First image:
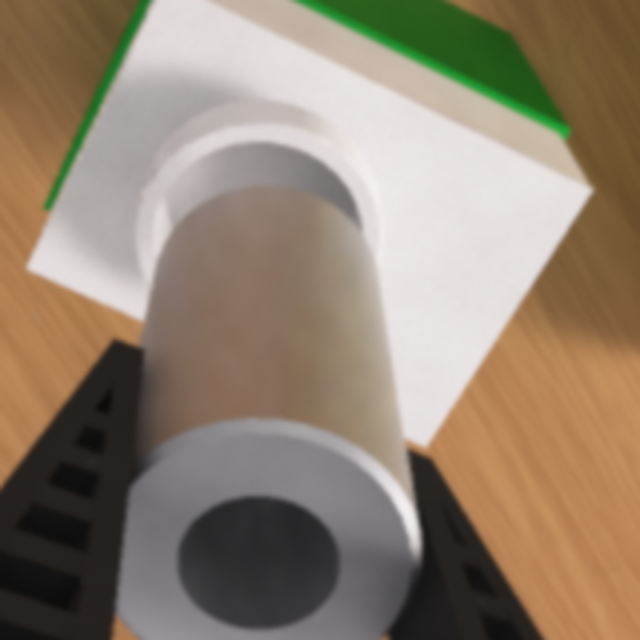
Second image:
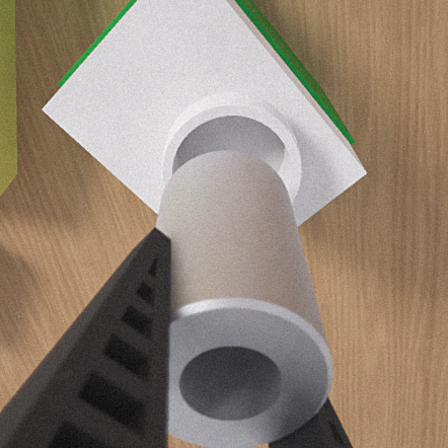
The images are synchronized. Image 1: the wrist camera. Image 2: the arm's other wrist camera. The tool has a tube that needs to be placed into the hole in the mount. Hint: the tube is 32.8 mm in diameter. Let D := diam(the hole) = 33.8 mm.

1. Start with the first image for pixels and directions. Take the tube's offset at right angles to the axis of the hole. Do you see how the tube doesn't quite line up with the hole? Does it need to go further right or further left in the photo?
It needs to go further left.

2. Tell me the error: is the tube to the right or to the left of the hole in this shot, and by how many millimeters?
To the right, 1.5 millimeters

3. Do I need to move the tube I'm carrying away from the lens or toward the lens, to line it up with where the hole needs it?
I need to move it away from the lens.

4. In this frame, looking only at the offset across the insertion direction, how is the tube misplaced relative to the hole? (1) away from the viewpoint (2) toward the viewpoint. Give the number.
2
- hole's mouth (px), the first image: (258, 239)
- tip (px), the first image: (266, 290)
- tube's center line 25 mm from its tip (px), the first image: (263, 381)
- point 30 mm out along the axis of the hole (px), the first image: (254, 330)
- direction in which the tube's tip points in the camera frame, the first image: [0.01, -0.36, 0.93]
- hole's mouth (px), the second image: (231, 175)
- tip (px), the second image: (225, 213)
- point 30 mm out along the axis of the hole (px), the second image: (234, 225)
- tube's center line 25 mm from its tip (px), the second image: (227, 267)
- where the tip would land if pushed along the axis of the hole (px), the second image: (224, 179)
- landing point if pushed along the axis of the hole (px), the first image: (268, 229)

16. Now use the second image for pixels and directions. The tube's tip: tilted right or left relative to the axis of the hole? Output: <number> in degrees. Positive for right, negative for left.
0.0

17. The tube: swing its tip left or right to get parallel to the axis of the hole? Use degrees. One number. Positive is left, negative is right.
0.0
